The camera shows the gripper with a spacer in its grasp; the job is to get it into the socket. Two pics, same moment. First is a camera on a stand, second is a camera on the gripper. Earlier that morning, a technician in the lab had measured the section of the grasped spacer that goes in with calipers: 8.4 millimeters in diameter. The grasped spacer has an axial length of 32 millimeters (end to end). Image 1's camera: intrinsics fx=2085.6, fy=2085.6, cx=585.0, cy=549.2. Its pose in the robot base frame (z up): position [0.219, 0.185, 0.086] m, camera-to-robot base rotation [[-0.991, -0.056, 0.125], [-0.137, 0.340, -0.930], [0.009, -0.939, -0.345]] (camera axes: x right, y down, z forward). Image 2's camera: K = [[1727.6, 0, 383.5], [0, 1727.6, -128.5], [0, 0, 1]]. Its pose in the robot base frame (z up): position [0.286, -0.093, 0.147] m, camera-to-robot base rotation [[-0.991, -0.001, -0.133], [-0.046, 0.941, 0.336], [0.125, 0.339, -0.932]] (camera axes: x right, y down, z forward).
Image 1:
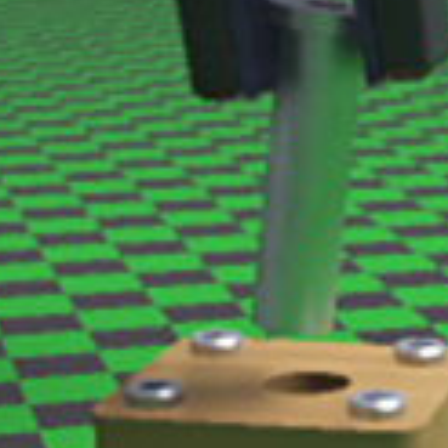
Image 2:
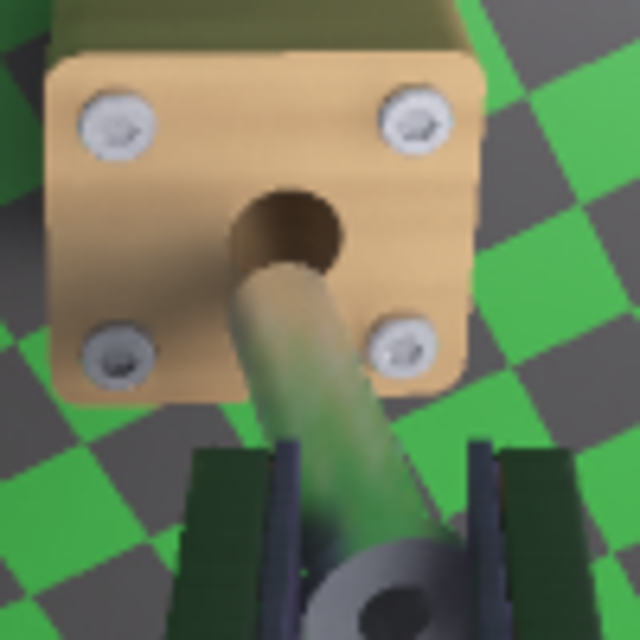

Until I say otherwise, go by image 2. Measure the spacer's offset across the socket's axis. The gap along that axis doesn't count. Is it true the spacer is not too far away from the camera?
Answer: No

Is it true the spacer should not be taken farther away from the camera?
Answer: Yes

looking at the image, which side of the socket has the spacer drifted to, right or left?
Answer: left

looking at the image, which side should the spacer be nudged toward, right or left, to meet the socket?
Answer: right

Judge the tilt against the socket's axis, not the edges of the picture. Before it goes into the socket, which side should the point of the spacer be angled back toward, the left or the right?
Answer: It should be angled back toward the right.
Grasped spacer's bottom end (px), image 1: (291, 324)
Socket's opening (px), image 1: (307, 383)
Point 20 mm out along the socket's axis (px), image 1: (300, 191)
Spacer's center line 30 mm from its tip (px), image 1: (323, 28)
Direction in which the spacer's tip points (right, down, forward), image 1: [-0.15, 0.92, 0.35]
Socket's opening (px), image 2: (286, 239)
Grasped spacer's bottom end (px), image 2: (280, 311)
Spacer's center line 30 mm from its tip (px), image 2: (385, 589)
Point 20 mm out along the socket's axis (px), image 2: (307, 396)
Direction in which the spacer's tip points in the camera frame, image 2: [-0.27, -0.33, 0.91]
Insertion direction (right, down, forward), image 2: [-0.12, -0.34, 0.93]
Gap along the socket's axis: 6.7 mm
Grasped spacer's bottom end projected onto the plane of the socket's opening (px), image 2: (274, 263)
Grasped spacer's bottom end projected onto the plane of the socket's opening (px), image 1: (294, 388)
